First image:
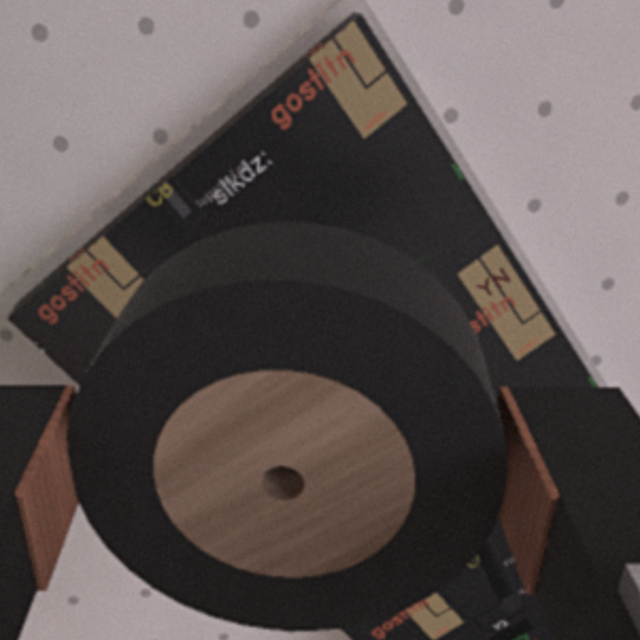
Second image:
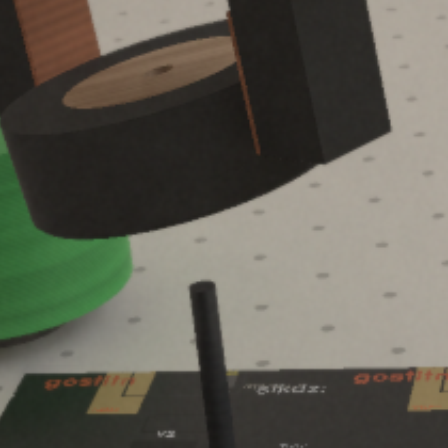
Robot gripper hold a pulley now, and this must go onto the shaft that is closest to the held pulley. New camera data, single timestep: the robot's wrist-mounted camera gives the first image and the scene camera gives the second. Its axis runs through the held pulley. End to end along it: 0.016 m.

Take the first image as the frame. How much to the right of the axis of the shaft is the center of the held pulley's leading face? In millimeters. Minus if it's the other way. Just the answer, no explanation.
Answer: -4.3
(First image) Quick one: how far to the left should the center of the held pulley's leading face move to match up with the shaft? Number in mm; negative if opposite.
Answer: -4.3
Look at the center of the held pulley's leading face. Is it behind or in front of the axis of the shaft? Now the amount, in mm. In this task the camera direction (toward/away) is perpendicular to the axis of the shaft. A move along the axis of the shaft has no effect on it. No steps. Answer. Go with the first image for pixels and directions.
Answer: in front, 5.8 mm
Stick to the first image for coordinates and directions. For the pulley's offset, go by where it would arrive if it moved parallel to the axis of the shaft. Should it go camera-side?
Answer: No.
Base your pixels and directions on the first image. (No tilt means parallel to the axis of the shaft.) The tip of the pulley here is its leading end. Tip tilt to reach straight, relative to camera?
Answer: 2° away from the camera.
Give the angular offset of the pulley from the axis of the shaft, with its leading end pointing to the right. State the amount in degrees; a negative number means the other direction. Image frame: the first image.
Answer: +11
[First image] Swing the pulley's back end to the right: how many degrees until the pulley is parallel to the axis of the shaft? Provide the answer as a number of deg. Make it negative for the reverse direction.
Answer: +11
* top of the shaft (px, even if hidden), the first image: [320, 382]
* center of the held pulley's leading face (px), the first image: [293, 403]
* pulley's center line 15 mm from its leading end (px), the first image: [283, 476]
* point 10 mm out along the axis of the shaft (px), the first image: [330, 415]
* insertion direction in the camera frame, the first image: [-0.09, -0.50, 0.86]
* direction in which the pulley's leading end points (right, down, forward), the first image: [0.08, -0.57, 0.82]
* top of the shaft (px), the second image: [202, 286]
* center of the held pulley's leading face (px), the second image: [189, 175]
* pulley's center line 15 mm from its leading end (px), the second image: [160, 78]
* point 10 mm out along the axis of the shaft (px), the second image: [194, 223]
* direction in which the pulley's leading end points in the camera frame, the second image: [0.30, 0.90, 0.31]
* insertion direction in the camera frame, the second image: [0.13, 0.91, 0.40]
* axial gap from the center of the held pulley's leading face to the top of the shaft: 14.7 mm
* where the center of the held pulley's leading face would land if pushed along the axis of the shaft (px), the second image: [201, 266]
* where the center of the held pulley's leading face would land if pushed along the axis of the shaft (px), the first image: [282, 355]
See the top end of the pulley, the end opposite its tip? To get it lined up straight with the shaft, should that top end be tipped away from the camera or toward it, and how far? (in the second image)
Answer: Toward the camera, 5 degrees.
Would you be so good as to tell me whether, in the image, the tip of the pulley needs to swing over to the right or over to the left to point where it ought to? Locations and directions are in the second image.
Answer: It needs to swing 10° over to the left.
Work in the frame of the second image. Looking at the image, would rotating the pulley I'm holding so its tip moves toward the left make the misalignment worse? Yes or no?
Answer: No
